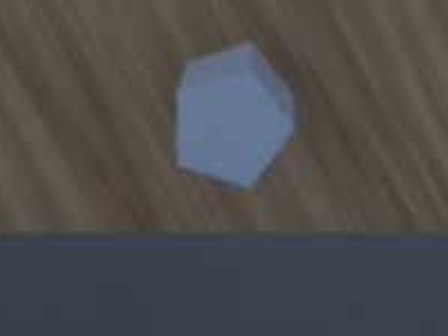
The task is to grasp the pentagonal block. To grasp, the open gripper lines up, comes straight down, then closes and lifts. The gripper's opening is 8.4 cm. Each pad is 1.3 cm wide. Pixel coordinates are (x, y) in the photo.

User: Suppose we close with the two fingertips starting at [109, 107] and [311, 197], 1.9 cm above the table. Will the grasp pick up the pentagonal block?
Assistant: Yes.
